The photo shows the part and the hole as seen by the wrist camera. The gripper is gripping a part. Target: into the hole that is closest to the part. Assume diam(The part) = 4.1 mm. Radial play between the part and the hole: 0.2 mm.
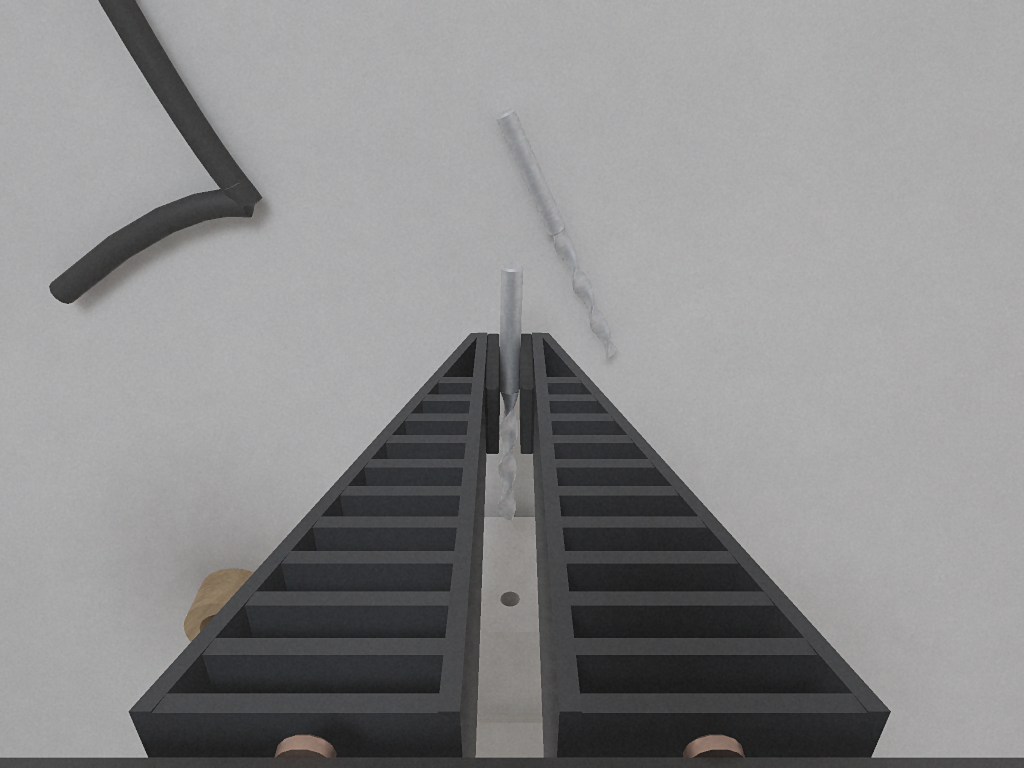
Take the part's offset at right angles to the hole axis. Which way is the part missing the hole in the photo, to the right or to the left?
It's missing it to the left.
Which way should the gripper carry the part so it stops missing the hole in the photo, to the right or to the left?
It should carry it to the right.
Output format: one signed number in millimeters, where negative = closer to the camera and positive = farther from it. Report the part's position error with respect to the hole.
4
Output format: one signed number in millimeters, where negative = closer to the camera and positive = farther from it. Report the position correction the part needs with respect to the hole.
-4
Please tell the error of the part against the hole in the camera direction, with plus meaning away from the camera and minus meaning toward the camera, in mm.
+4 mm
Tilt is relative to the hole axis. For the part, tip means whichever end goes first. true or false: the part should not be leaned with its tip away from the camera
false
